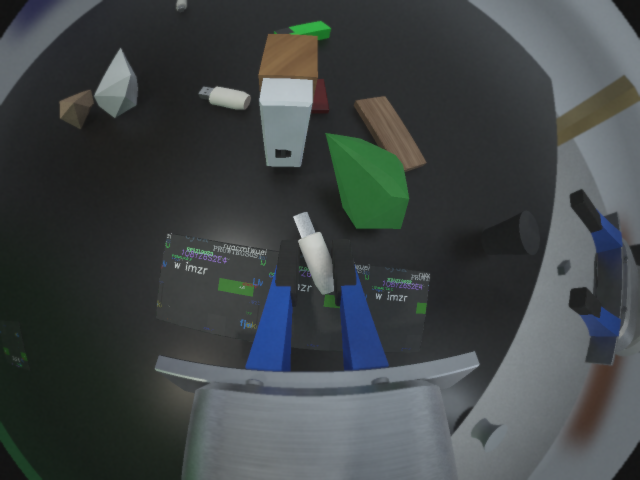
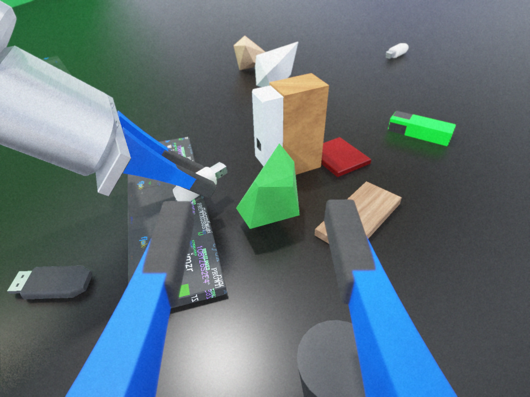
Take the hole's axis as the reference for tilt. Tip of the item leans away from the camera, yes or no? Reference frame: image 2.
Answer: Yes

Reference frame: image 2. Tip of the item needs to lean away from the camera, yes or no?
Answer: No

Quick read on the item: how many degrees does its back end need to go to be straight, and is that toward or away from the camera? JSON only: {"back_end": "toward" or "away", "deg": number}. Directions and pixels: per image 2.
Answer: {"back_end": "away", "deg": 17.2}

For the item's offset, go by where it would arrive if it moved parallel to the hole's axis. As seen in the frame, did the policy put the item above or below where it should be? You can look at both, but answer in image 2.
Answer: Below

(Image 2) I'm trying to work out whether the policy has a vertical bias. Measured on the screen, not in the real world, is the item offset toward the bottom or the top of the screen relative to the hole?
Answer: Bottom

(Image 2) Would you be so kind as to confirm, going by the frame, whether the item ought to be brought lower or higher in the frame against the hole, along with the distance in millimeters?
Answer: Higher, 9.7 mm

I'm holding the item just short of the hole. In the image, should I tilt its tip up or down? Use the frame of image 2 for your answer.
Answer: Down

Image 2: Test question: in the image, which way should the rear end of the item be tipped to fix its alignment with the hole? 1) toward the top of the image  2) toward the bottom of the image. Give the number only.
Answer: 1

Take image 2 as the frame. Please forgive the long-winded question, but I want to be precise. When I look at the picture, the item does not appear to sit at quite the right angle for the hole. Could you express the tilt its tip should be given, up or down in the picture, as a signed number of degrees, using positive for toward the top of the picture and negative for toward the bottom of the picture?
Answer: -13.5°

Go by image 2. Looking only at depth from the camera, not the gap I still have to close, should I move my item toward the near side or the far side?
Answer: Toward the far side.

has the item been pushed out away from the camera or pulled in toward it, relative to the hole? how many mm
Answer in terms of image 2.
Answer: pulled in toward the camera, 5.2 mm

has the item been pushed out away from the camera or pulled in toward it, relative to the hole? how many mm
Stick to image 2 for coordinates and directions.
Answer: pulled in toward the camera, 5.2 mm
